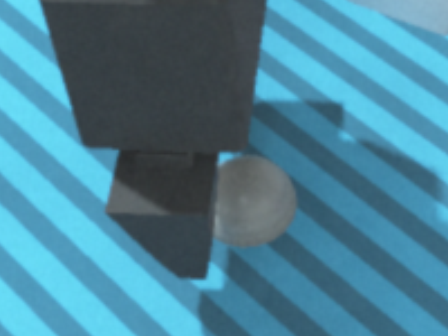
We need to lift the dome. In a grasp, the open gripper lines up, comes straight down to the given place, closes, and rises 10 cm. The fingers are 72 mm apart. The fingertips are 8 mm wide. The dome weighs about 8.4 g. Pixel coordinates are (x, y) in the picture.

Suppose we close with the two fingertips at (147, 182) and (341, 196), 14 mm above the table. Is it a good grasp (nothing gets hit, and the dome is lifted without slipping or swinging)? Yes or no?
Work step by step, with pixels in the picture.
Way in: clear.
The fingers overlap it by 5 mm from their tips.
They meet a corner or a slope.
That's too steep for friction to hold.
Answer: No
